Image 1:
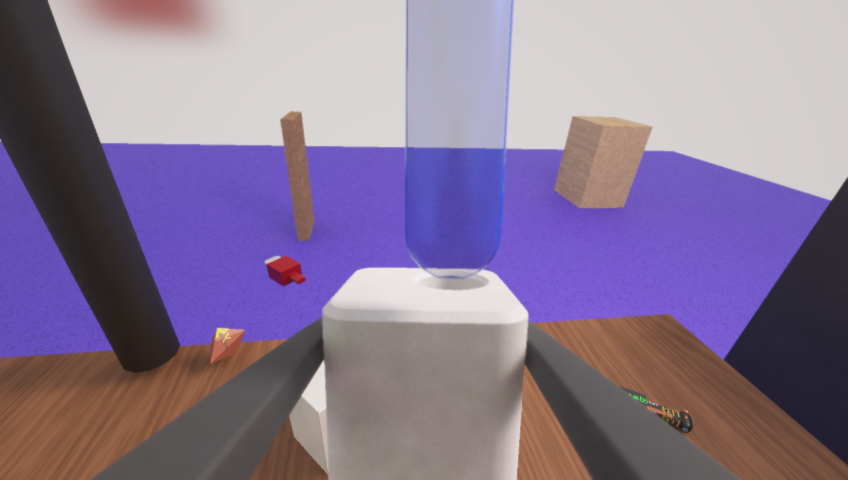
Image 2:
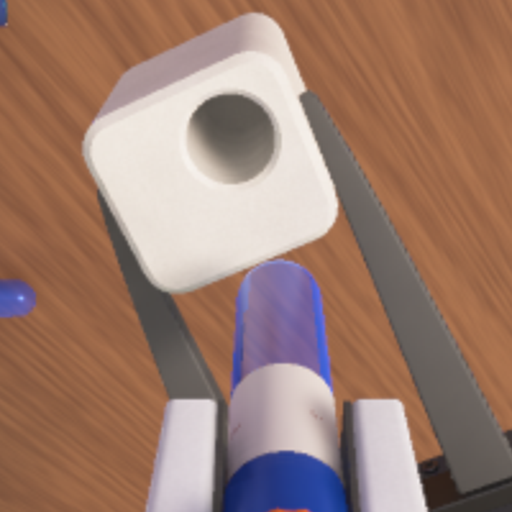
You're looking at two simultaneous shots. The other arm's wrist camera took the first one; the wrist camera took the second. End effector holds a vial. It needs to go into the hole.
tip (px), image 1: (451, 277)
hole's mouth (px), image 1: (450, 279)
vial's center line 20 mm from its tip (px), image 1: (454, 169)
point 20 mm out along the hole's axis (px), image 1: (452, 208)
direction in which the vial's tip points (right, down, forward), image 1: [-0.01, 0.98, 0.17]
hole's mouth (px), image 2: (230, 141)
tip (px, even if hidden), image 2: (278, 287)
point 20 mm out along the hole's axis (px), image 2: (226, 168)
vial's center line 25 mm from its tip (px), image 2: (280, 336)
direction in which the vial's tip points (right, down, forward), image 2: [0.00, -0.51, 0.86]
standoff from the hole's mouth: 8 mm
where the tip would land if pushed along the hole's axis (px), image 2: (278, 272)
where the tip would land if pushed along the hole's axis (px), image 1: (449, 319)
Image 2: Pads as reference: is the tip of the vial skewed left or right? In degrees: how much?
0°
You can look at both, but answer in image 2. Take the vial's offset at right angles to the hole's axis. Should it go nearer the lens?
Yes
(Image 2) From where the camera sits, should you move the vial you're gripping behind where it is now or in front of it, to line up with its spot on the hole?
In front
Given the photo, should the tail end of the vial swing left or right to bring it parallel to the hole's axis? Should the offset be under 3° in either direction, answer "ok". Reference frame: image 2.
ok
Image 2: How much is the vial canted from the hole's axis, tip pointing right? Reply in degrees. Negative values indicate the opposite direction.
0
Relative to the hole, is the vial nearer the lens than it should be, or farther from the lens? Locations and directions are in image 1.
Nearer
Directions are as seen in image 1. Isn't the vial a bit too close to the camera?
Yes
